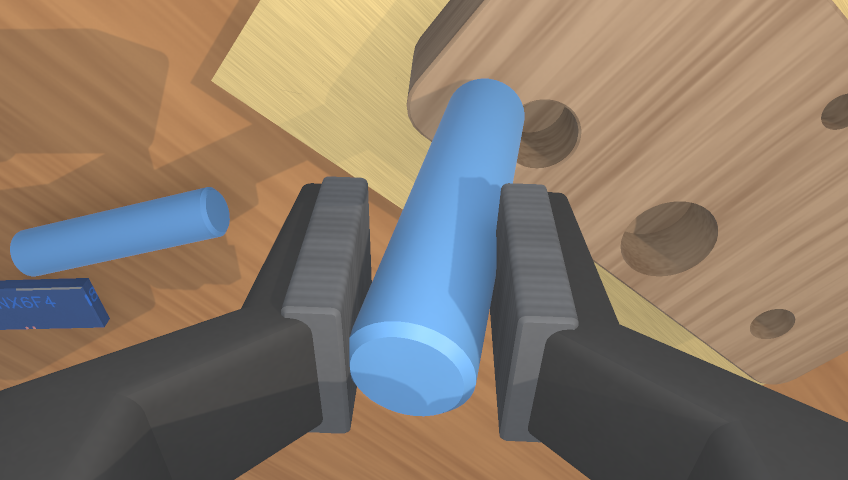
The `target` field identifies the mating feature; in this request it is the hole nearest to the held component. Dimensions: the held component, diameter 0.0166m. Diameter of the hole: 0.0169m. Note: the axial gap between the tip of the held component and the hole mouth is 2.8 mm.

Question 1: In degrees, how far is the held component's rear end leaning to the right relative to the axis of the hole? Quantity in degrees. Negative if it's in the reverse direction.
-10
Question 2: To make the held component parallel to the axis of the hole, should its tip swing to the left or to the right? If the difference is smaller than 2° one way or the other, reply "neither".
left
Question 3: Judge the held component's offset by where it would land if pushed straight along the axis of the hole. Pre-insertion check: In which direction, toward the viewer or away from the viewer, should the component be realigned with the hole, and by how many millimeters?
Away from the viewer, 9.9 mm
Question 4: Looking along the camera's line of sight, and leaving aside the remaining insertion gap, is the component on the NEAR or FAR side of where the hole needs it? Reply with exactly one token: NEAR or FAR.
NEAR
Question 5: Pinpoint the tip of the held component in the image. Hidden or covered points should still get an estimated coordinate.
(486, 113)
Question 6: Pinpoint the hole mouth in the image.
(540, 136)
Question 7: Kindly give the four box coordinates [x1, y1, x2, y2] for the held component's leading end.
[453, 82, 518, 142]
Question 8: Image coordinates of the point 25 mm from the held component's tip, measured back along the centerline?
(468, 172)
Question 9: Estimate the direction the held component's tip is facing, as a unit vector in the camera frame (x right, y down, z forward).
[0.21, -0.60, 0.78]
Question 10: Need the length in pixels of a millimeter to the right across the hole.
4.6
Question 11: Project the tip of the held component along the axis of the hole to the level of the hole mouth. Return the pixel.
(485, 107)
